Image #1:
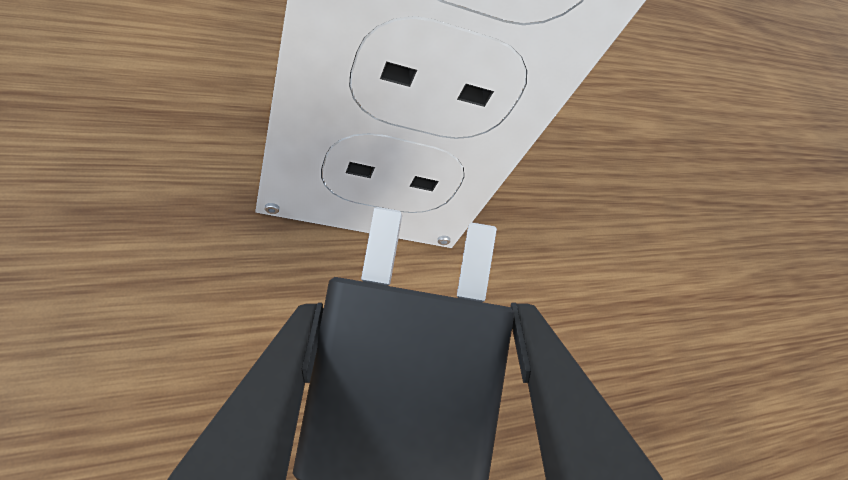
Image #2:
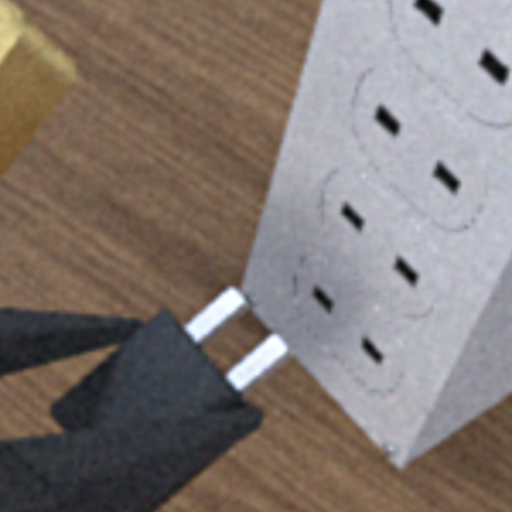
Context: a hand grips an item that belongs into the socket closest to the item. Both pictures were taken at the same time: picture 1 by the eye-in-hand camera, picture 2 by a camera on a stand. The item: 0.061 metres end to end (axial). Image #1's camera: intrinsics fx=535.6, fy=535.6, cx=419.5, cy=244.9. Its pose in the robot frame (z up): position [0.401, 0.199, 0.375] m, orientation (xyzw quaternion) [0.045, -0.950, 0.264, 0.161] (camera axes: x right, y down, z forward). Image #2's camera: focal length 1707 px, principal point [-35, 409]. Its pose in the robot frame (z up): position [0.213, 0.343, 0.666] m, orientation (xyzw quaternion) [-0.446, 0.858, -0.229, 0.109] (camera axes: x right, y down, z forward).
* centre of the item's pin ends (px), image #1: [435, 217]
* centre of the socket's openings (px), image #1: [437, 85]
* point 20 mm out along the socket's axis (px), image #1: [439, 141]
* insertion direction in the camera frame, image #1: [0.00, -0.86, 0.52]
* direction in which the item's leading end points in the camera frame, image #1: [0.17, -0.98, 0.10]
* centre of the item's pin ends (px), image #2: [263, 320]
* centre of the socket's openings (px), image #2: [379, 243]
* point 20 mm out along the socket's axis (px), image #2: [324, 278]
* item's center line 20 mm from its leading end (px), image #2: [206, 368]
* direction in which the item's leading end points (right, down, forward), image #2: [0.75, -0.65, -0.14]
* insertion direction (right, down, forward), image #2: [0.82, -0.50, 0.30]
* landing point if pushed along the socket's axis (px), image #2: [376, 248]
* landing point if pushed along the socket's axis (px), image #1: [433, 92]
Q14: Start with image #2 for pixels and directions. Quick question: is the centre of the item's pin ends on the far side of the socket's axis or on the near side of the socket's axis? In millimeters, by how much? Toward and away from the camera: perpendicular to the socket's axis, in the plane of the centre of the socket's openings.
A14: 3 mm to the far side
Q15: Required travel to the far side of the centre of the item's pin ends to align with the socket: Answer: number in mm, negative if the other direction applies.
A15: -3
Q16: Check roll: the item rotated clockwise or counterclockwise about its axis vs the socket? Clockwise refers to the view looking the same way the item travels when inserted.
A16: counterclockwise
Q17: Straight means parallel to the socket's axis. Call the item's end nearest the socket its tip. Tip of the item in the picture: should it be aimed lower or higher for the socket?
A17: lower
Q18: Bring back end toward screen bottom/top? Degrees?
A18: Toward screen top, 8°
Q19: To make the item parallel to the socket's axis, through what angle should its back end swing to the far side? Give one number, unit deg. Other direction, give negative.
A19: -26
